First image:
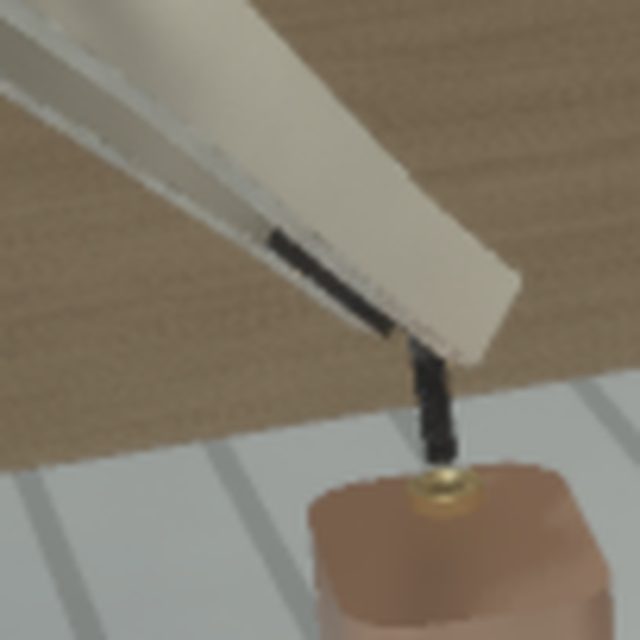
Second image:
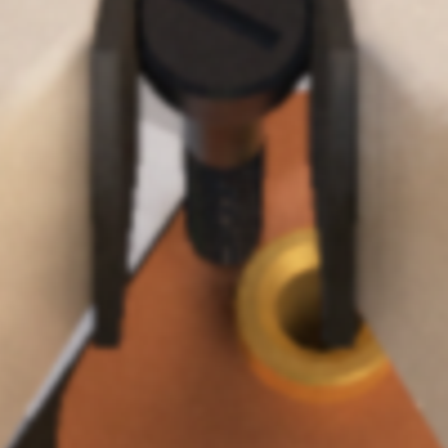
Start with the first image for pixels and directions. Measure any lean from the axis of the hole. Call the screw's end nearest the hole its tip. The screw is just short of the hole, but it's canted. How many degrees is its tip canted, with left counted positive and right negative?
-2.8°
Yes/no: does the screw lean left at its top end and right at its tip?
yes
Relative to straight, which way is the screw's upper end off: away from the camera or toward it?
Its upper end is off toward the camera.
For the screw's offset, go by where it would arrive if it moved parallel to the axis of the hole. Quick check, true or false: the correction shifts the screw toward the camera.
True
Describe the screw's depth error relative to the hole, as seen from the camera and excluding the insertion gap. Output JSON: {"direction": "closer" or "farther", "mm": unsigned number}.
{"direction": "farther", "mm": 9.2}
